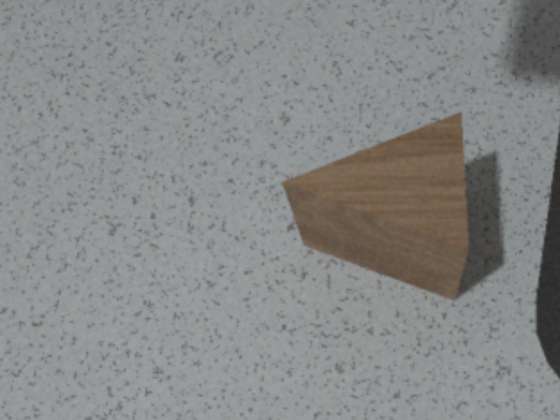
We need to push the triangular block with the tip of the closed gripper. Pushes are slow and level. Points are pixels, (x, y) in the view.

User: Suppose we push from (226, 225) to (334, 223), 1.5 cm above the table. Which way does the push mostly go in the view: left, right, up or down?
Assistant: right

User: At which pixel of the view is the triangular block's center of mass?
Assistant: (403, 215)

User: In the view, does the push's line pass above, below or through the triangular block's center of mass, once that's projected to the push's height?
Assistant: Through it

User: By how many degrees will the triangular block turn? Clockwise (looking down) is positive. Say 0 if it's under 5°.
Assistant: 0
